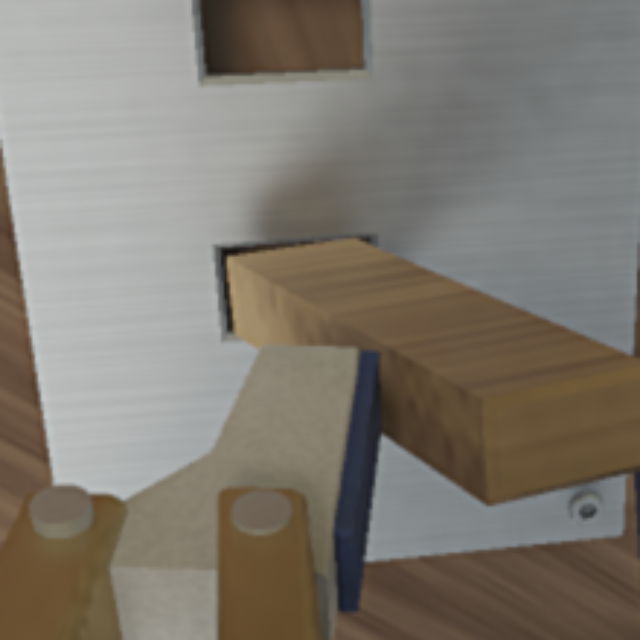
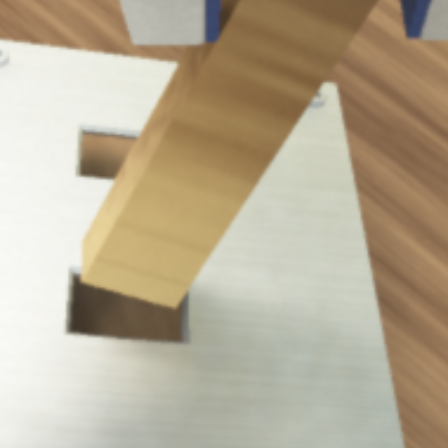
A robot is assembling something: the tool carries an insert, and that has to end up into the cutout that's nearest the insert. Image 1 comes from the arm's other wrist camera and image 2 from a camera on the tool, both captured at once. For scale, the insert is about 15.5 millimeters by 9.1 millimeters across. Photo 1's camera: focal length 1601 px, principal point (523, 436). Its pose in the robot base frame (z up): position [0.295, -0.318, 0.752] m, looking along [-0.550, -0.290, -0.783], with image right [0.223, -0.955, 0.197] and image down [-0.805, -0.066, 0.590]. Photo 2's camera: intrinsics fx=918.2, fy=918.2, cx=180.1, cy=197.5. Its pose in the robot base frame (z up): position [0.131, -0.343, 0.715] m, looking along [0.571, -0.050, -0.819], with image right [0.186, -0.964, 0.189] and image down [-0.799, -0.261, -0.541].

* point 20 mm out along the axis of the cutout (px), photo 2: (149, 226)
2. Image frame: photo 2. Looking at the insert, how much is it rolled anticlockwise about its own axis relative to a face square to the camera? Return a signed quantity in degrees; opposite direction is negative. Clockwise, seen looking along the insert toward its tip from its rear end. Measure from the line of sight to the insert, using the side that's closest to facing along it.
23
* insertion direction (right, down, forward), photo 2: [-0.19, 0.63, 0.75]
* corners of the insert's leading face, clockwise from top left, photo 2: (84, 250), (164, 274), (167, 306), (85, 283)
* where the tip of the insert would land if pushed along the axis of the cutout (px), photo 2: (122, 291)
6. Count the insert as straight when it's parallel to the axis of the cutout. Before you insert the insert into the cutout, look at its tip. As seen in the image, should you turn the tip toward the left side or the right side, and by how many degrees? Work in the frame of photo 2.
The right side, 13 degrees
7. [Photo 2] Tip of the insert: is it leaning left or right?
Left.
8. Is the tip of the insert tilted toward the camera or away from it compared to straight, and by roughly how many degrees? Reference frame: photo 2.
Toward the camera, 15°
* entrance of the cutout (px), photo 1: (299, 288)
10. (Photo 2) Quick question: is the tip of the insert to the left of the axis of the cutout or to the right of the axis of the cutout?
left
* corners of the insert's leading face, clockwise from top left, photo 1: (232, 262), (344, 245), (350, 305), (239, 324)
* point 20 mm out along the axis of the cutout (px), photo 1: (314, 365)
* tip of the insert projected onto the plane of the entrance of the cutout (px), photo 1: (290, 271)
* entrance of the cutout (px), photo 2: (128, 304)
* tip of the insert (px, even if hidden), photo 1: (292, 284)
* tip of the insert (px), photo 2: (125, 278)
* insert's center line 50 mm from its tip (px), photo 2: (287, 9)
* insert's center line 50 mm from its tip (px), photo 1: (478, 384)
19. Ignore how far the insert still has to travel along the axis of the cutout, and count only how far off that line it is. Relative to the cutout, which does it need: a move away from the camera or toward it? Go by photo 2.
toward
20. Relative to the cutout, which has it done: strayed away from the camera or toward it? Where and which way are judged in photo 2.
away
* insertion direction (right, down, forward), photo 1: [-0.20, -0.50, 0.85]
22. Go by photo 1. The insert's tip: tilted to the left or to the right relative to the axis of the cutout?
left
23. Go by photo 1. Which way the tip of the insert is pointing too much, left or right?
It points too much to the left.
